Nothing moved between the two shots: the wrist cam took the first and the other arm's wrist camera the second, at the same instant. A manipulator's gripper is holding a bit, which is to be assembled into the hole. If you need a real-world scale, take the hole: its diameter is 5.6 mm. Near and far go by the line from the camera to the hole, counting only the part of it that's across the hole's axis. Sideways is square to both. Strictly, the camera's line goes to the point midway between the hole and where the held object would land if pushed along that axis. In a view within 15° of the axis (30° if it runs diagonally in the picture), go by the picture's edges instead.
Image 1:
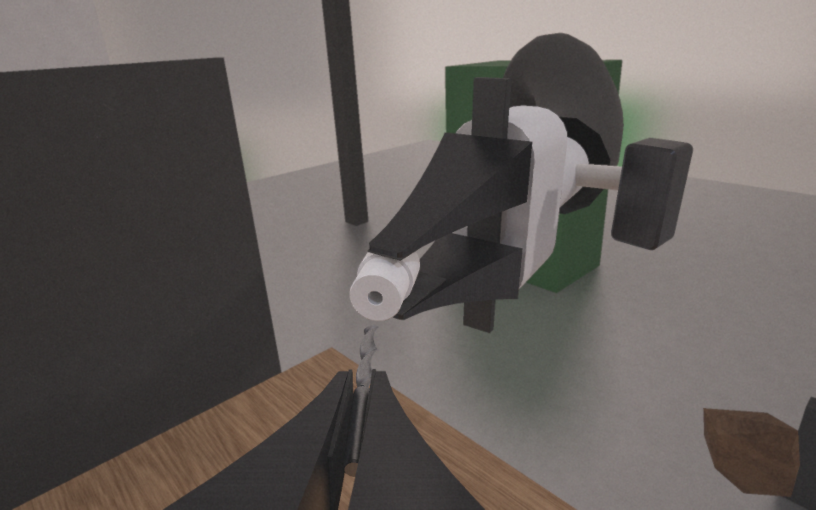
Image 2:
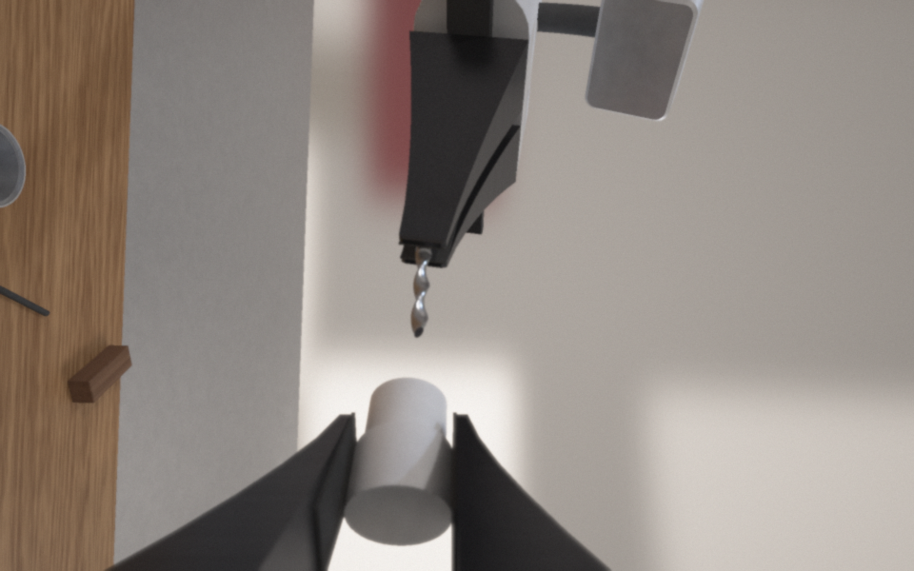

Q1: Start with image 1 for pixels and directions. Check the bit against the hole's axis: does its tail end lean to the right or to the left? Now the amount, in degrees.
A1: right, 9.8 degrees
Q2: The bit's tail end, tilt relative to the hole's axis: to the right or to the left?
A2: right
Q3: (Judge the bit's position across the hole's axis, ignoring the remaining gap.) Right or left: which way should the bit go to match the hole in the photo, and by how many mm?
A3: Left, 3 mm
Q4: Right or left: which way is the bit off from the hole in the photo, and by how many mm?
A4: Right, 3 mm
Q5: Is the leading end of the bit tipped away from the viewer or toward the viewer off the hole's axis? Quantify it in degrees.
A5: away, 4.6 degrees
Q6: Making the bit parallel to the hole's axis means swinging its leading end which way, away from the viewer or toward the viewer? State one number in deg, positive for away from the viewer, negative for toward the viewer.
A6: -4.6
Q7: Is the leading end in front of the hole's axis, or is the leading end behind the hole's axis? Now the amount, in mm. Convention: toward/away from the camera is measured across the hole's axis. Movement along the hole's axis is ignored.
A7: in front, 3 mm
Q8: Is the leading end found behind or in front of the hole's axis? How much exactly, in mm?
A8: in front, 3 mm
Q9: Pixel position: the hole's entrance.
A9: (375, 298)
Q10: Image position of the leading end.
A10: (371, 328)
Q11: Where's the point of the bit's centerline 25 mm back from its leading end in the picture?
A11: (365, 378)
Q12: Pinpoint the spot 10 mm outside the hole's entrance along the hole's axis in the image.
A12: (368, 312)
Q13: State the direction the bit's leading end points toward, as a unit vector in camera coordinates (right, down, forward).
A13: [0.00, -0.41, 0.91]
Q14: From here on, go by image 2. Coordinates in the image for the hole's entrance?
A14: (408, 403)
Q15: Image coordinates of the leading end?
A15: (418, 332)
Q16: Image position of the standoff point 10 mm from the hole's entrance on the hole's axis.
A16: (411, 374)
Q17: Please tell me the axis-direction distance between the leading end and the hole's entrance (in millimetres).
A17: 22 mm
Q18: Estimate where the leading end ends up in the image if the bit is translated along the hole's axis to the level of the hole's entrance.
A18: (413, 391)
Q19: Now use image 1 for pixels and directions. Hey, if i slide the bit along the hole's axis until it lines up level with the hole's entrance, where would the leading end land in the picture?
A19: (386, 295)
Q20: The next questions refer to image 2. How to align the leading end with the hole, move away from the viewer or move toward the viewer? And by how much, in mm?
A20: away, 4 mm
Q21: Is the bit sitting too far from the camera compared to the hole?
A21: No
